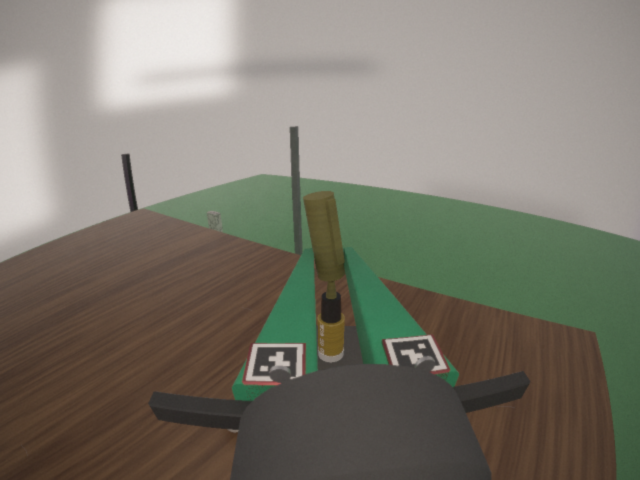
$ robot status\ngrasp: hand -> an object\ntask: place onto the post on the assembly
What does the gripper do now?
Tilt the object's upper end 8 degrees to the right, pivoting on its leading end. Then guide it straight on.

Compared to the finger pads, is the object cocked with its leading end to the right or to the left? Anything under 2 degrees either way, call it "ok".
right

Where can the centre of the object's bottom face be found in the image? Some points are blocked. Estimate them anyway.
(331,274)

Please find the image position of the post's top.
(331,280)

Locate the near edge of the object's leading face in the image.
(331,281)

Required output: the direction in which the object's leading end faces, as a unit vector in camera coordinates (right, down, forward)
[0.16, 0.91, 0.38]

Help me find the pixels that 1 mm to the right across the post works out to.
1.7

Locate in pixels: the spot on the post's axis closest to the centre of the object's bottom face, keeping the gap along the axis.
(331,274)

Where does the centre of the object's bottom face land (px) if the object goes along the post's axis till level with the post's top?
(331,280)
